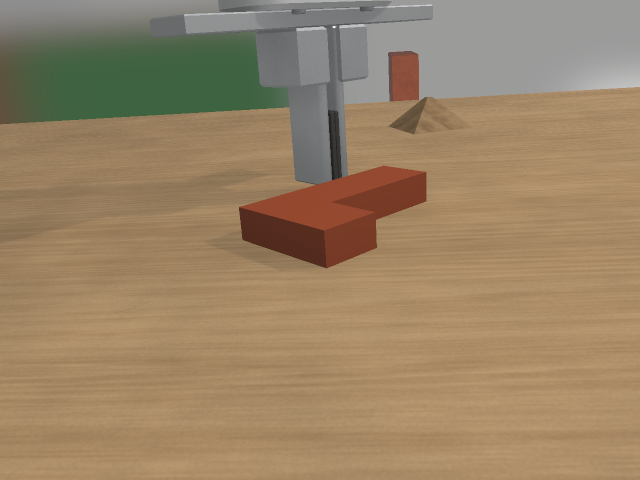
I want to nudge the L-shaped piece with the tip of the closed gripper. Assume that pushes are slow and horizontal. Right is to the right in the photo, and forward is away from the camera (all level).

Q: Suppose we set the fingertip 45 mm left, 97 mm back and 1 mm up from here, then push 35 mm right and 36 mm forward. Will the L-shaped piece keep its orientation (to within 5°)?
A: Yes.
